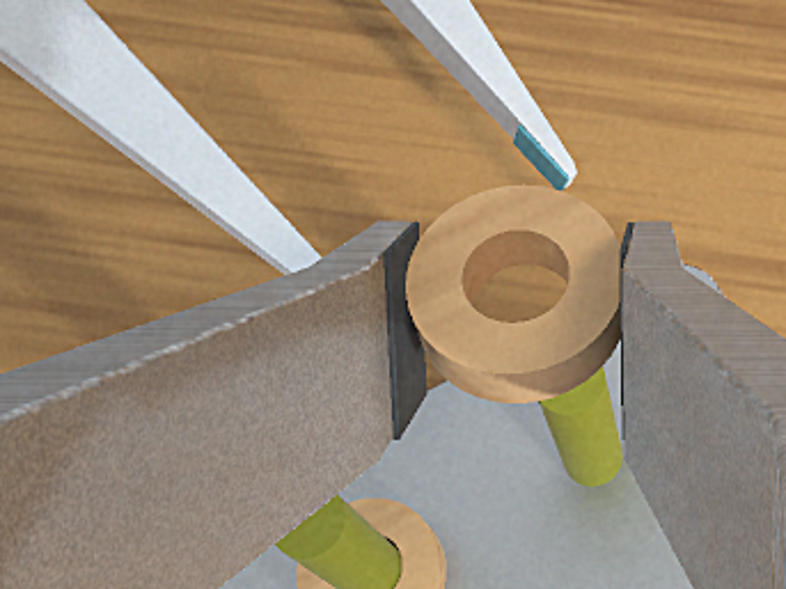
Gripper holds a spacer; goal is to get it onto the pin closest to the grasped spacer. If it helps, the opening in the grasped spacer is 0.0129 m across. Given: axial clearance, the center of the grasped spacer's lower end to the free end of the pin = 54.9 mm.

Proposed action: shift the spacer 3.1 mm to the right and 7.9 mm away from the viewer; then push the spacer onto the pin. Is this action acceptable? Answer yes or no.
No. Tilt the spacer's top 3° to the left and 7° toward the viewer, pivoting on its bottom. Then make that move, and guide it straight on.
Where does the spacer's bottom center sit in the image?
(523, 308)
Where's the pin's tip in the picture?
(569, 379)
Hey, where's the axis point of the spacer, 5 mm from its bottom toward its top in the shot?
(518, 288)
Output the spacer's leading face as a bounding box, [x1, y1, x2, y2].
[417, 221, 627, 403]
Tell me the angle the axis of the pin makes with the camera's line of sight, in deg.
19°
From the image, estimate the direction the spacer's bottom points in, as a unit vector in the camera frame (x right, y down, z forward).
[-0.01, 0.54, 0.84]
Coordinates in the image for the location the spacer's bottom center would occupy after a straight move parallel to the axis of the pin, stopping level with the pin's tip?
(565, 429)
